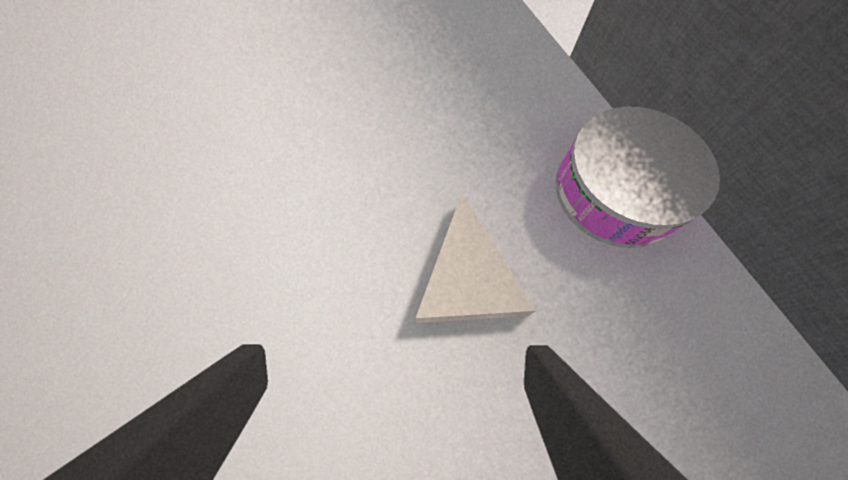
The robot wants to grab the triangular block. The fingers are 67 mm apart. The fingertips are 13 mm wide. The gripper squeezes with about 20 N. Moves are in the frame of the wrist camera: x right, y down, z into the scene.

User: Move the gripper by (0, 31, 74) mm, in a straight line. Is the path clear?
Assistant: Yes

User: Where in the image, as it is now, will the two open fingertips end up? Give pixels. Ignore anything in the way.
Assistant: (336, 377) and (480, 377)
